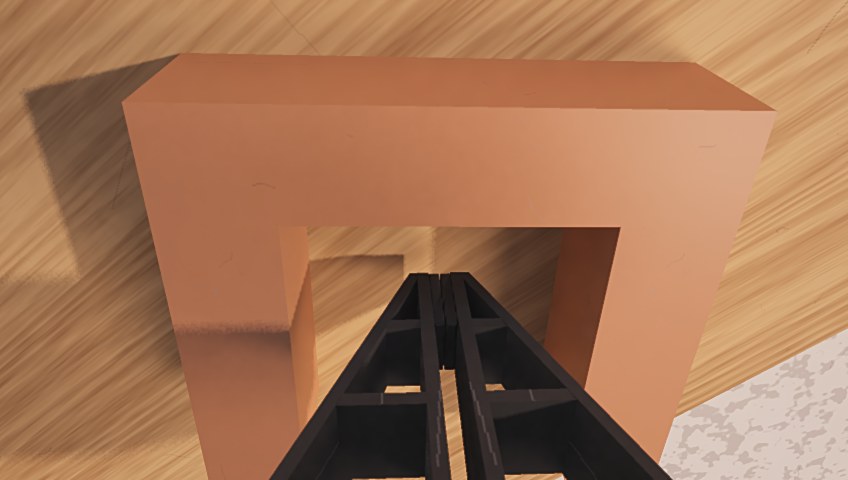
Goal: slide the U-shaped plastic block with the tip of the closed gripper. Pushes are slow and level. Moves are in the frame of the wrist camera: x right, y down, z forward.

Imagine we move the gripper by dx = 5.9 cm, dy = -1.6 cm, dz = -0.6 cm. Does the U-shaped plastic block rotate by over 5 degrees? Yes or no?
Yes

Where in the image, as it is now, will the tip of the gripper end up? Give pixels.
[711, 223]

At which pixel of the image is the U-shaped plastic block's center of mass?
[442, 252]

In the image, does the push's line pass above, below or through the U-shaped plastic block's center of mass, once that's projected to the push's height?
Below it
